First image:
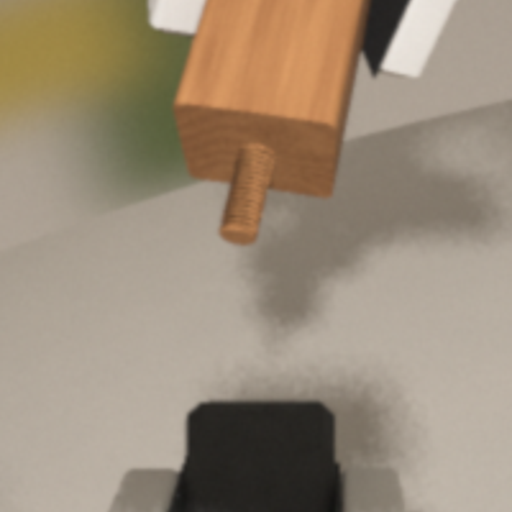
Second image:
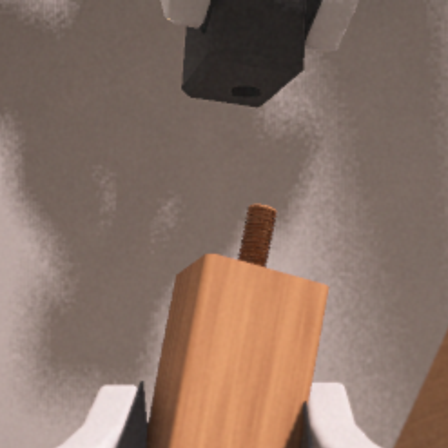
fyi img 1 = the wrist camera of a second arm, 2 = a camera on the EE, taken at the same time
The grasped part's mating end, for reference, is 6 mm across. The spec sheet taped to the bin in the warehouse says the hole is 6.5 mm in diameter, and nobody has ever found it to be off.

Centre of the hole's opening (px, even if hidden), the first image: (249, 428)
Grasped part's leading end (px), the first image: (237, 237)
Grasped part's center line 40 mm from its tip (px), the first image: (288, 27)
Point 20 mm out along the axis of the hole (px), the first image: (252, 304)
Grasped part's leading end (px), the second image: (262, 209)
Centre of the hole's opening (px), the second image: (245, 92)
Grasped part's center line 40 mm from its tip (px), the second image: (225, 408)
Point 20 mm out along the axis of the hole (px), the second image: (242, 179)
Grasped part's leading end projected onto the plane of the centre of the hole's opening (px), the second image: (267, 81)
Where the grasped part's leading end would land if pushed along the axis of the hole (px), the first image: (231, 413)

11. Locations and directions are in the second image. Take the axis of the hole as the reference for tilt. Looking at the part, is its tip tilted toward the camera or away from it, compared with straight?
away

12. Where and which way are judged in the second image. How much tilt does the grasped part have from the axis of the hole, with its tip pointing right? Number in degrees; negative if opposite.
8.6

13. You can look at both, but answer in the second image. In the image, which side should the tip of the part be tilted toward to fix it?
Left

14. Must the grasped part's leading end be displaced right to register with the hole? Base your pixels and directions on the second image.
No

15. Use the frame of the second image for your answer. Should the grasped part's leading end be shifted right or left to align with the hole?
Left

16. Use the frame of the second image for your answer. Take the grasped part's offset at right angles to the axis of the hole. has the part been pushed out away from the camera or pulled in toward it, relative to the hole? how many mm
pulled in toward the camera, 6 mm

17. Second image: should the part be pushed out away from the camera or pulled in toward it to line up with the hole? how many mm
pushed out away from the camera, 6 mm
